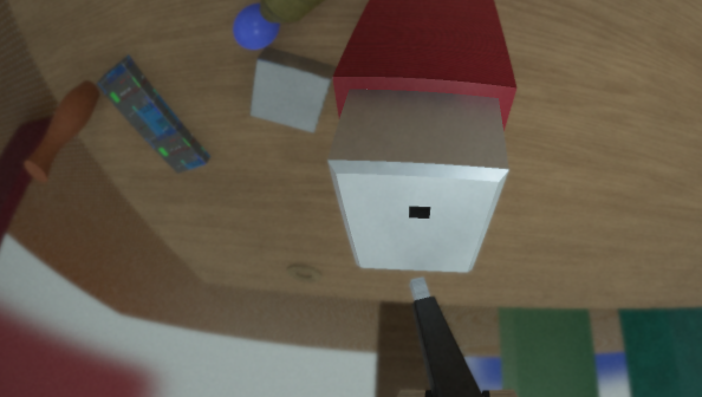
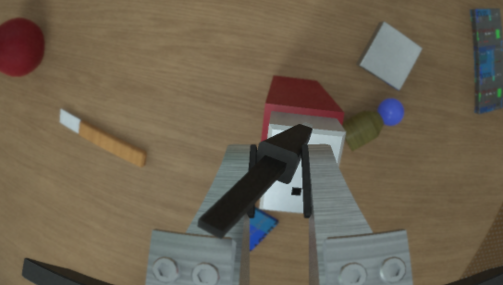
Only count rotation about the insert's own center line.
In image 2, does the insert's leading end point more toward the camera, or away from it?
away
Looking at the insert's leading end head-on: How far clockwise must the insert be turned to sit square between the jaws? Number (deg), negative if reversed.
14
